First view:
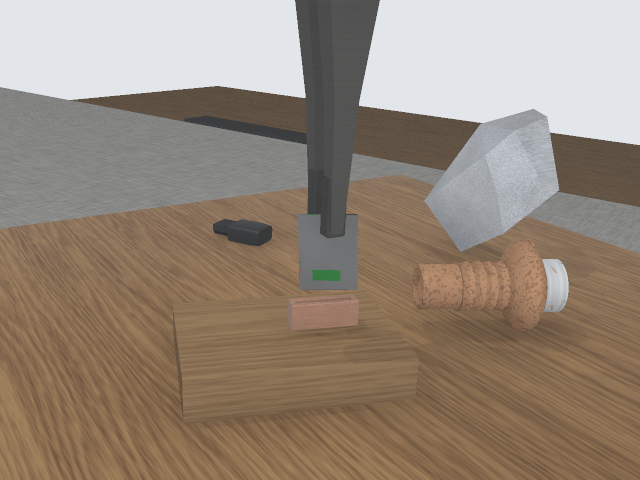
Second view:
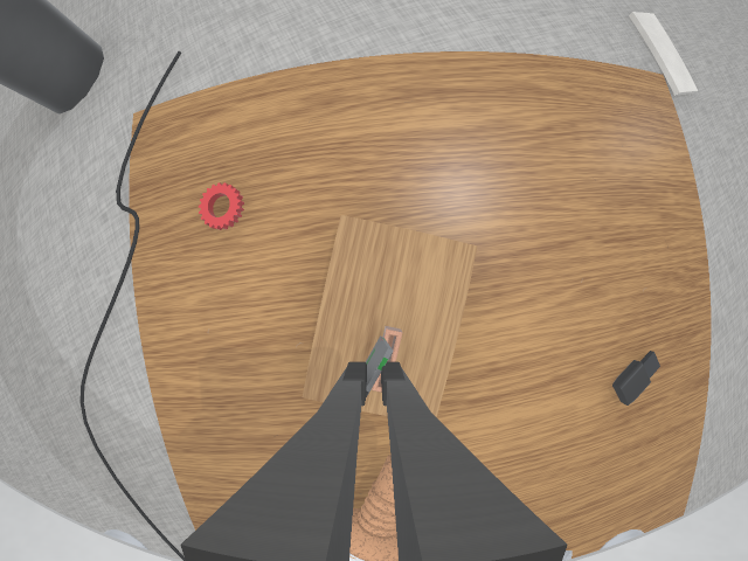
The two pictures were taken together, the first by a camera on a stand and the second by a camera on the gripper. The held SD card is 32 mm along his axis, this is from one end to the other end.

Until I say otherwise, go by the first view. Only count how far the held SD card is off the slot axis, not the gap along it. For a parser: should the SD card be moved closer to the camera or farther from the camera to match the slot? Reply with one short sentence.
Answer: It should be moved farther from the camera.
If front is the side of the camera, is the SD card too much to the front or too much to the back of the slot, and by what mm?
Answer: Too much to the front, 8.5 mm.
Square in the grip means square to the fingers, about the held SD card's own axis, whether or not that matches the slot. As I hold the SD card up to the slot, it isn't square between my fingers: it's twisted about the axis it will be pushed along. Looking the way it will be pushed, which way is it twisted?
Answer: Clockwise
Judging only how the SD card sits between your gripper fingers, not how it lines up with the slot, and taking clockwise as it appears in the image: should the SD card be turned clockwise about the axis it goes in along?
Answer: No
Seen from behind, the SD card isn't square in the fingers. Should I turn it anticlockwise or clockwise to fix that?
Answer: anticlockwise
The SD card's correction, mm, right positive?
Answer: -1.8 mm
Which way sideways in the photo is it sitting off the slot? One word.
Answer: right
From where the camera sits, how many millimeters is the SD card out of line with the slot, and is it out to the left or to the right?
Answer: 1.8 mm, to the right
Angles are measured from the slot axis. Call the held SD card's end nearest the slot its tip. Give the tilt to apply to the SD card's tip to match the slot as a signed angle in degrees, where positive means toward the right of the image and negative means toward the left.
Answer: -3°
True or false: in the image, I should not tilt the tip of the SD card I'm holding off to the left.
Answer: False
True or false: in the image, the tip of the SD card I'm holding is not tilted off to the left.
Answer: True
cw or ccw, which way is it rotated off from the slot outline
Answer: cw
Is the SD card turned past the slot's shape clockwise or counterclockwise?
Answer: clockwise
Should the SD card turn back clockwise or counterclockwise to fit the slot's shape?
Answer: counterclockwise
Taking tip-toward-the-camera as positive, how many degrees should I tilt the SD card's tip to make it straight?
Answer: -3 degrees
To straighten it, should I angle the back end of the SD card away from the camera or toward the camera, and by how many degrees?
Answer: Toward the camera, 3 degrees
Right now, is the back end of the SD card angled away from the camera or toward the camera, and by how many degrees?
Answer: Away from the camera, 3 degrees
